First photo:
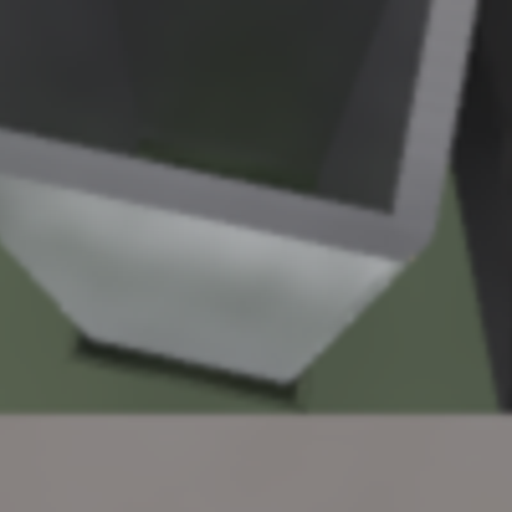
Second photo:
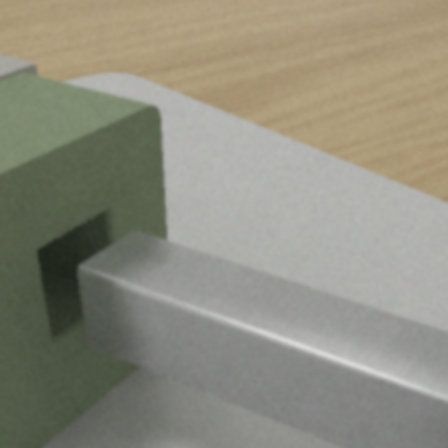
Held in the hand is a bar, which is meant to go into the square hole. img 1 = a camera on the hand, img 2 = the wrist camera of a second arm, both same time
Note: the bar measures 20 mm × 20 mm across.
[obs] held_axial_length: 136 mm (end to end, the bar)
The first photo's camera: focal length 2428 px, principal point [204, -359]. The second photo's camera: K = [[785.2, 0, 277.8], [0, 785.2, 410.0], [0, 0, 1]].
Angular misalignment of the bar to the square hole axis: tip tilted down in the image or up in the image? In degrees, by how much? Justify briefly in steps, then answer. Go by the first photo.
Tip at [210, 248]
50 mm back along its center line: [211, 189]
If it were straight, that would be at [211, 189]
The difference has a component of 0.2 px down in the image
At about 14.23 px/mm, that's 0.2 / 14.23 = 0.0 mm
Its tail end leans asin(0.0 / 50) = 0° that way
Answer: 0 deg

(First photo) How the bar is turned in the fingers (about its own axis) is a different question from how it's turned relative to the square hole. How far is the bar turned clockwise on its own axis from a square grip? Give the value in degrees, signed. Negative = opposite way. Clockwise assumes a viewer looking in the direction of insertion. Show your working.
Across its tip, its midline runs from [103, 224] to [317, 272]
Square in the fingers, that would run from [100, 248] to [320, 248]
So it's rolled about 12° clockwise
Answer: +12
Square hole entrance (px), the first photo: [211, 261]
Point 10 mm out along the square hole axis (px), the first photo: [211, 253]
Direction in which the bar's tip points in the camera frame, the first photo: [0.00, 0.32, 0.95]
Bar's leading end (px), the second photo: [113, 288]
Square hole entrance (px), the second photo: [81, 275]
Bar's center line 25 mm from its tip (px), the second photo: [210, 323]
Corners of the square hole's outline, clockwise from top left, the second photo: [39, 251], [108, 211], [117, 296], [54, 340]
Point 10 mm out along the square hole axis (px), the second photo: [117, 288]
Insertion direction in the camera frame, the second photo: [-0.87, -0.34, 0.36]
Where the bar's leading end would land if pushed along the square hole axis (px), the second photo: [82, 277]
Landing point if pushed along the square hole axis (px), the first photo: [210, 255]
